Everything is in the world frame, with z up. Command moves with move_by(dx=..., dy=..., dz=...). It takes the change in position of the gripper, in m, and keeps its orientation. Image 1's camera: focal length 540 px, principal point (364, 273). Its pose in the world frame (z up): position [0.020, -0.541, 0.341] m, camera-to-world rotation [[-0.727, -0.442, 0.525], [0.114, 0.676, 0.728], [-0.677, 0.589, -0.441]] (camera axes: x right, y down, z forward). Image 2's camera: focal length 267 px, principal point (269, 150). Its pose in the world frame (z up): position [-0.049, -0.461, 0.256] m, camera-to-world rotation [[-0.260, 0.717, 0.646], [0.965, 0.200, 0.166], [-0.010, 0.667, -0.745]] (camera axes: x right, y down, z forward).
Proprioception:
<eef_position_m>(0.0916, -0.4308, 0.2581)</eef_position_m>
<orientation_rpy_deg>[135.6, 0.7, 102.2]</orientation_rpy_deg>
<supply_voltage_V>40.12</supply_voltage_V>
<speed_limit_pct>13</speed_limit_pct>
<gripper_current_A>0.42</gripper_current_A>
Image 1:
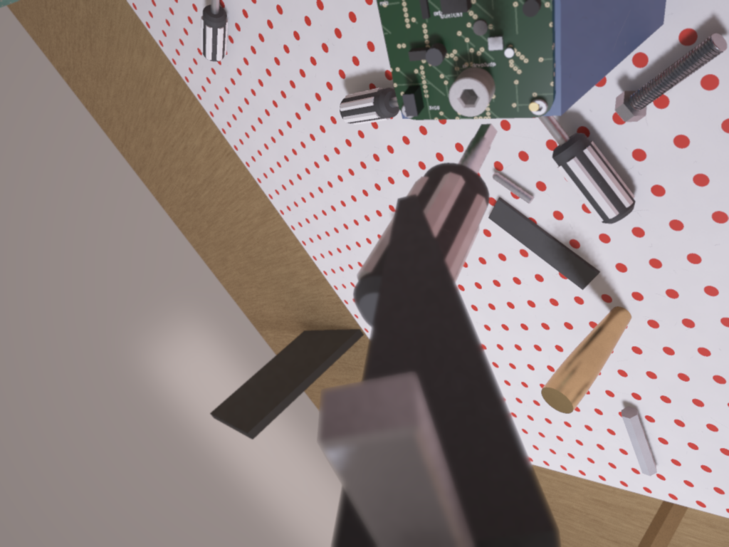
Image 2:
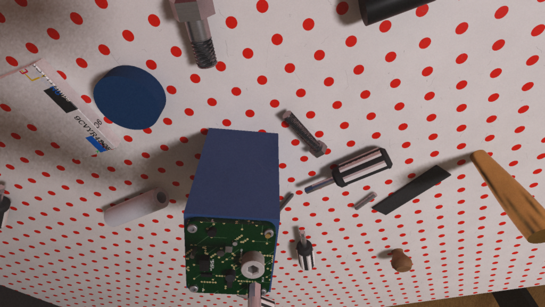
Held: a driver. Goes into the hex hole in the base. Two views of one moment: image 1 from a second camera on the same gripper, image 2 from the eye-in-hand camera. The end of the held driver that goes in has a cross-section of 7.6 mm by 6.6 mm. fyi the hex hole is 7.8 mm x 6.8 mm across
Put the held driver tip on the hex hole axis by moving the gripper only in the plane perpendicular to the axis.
move_by(dx=0.0140, dy=0.0010, dz=0.0048)
